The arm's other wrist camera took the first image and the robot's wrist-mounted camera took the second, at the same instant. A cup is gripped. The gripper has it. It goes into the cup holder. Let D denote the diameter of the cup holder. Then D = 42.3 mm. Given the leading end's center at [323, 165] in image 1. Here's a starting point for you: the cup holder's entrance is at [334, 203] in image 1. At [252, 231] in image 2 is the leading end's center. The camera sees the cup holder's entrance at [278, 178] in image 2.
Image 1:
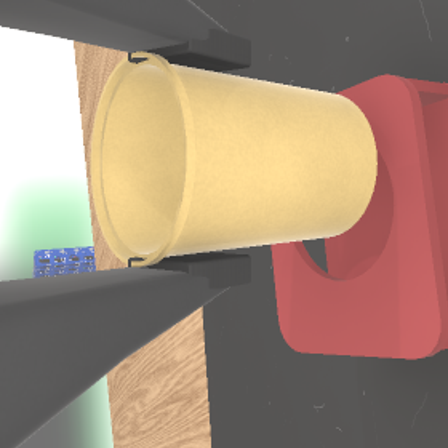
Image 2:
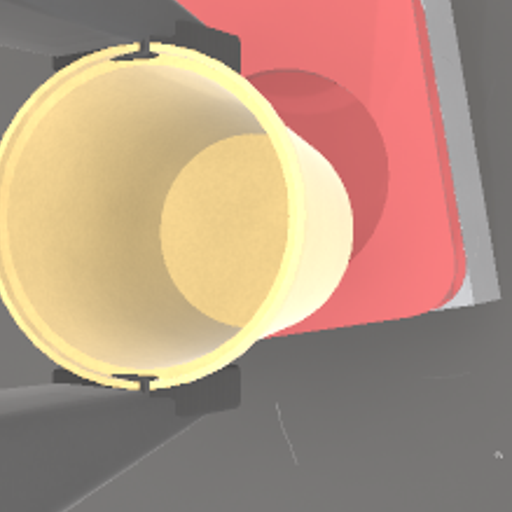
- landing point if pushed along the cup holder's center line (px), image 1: [342, 166]
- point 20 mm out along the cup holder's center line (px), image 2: [248, 169]
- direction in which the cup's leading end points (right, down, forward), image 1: [0.83, 0.00, 0.56]
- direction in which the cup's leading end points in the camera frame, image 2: [0.33, 0.00, 0.94]
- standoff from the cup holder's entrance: 7 mm
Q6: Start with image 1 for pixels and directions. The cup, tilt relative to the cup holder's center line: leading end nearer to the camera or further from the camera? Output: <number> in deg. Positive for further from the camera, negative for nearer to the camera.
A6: 0
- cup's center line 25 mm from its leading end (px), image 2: [209, 225]
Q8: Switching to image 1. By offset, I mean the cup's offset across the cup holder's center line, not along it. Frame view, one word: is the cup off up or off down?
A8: up
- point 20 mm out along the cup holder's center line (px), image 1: [277, 204]
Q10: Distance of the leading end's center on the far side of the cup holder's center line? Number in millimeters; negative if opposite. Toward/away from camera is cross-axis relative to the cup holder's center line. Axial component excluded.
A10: -3
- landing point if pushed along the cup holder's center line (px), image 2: [262, 232]
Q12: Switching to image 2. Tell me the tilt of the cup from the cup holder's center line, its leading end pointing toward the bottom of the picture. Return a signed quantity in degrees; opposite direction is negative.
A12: 0
